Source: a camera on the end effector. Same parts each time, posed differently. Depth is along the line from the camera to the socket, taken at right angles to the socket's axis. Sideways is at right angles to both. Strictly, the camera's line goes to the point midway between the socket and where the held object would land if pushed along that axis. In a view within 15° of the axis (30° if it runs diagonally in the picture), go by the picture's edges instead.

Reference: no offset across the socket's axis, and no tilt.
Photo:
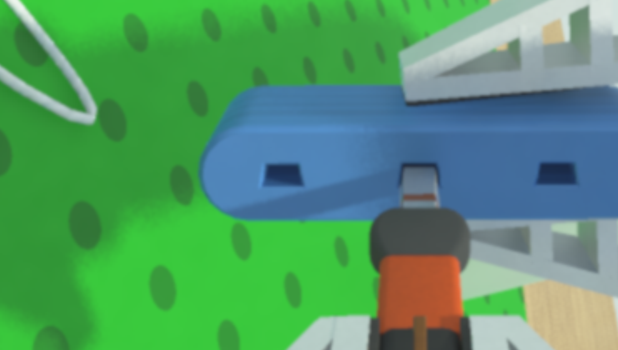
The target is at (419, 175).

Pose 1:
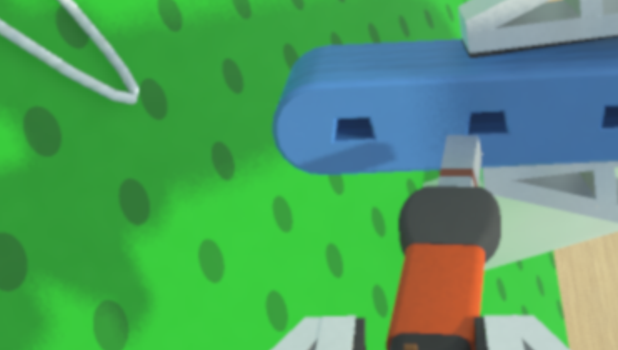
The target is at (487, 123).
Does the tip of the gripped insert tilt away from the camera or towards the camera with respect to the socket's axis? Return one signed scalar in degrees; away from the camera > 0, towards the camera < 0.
-5
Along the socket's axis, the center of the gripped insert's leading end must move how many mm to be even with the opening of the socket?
6 mm

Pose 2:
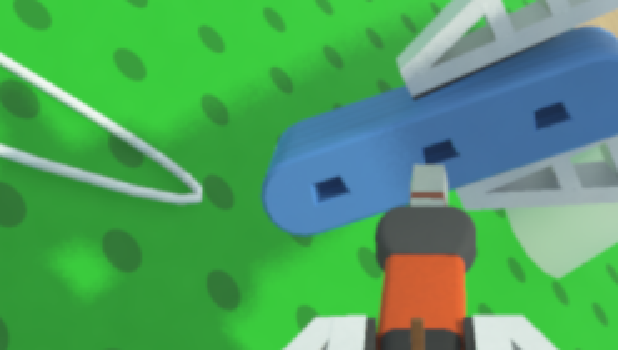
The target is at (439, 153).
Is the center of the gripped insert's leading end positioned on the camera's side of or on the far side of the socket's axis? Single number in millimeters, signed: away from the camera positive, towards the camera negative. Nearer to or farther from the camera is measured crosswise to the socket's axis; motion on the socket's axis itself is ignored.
-7
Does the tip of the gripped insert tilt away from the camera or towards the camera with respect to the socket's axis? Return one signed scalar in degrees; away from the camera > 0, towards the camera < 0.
0
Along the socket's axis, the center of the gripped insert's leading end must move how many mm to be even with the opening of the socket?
23 mm

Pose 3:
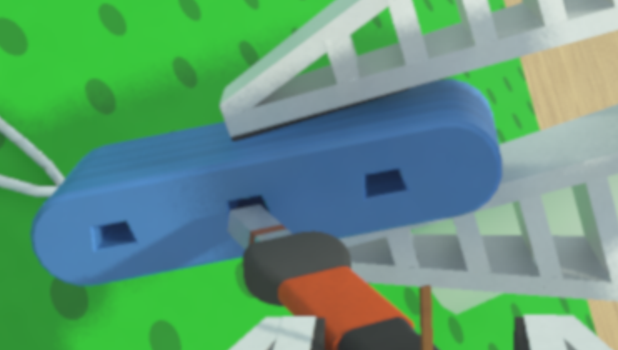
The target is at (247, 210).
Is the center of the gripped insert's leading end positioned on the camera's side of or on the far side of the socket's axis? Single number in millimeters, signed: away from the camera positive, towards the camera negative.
0
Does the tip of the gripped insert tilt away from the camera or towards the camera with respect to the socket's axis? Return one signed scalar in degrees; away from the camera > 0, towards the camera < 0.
17
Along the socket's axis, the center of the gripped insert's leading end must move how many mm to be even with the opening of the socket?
2 mm

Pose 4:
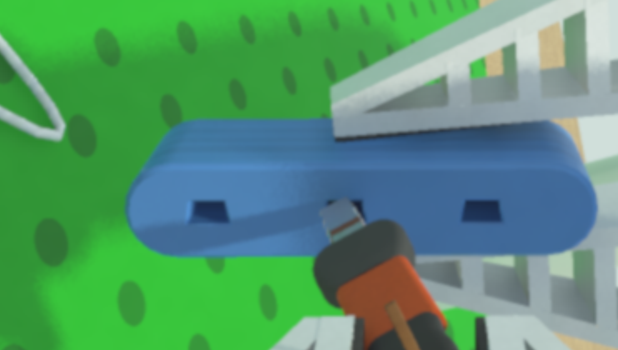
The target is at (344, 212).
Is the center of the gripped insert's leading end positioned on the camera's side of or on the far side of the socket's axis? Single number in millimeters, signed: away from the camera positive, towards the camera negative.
0
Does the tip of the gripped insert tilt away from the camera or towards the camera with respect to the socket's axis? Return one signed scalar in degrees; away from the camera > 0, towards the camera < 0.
10
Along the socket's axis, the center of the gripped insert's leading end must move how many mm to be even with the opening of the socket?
1 mm

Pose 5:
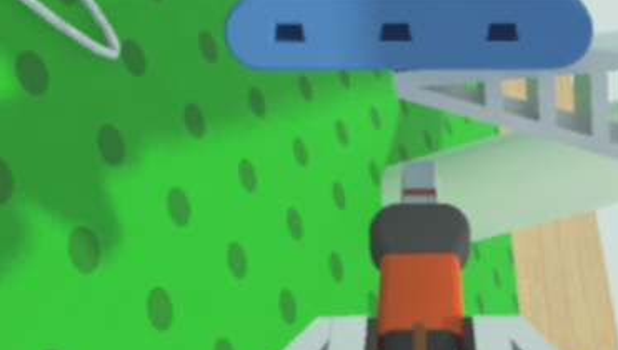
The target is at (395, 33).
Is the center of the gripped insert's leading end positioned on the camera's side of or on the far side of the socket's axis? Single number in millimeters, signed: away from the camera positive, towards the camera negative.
8
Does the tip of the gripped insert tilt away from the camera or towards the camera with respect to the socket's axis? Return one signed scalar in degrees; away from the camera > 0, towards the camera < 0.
-1
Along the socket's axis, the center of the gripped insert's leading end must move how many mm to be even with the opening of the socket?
41 mm

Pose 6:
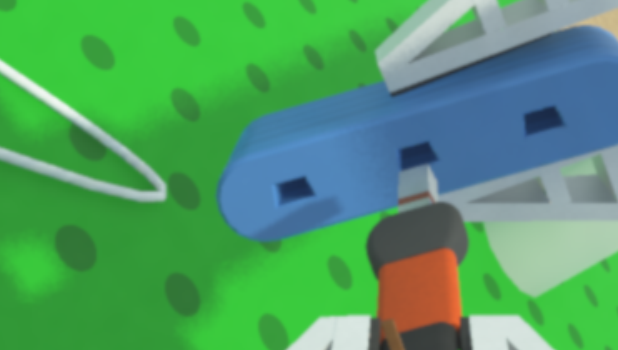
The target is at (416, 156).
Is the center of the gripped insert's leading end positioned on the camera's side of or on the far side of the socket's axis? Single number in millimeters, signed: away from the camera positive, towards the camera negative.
0
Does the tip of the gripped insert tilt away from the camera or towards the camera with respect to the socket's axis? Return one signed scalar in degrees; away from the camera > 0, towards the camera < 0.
0
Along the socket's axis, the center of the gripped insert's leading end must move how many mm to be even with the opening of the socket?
8 mm

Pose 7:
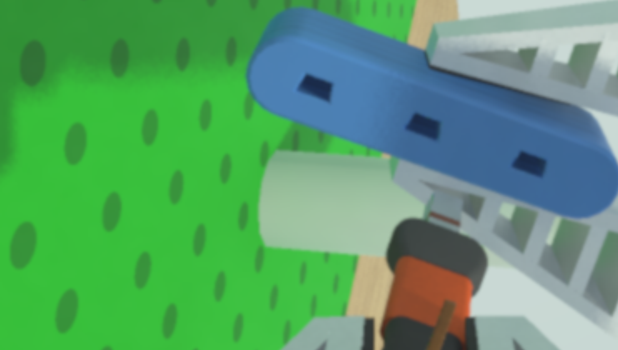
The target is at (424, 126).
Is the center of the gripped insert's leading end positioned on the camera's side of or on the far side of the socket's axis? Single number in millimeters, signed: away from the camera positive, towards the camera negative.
0
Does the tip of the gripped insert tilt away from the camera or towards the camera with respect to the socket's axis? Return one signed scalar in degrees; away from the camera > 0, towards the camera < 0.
8
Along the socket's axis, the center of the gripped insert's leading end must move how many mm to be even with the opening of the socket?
26 mm
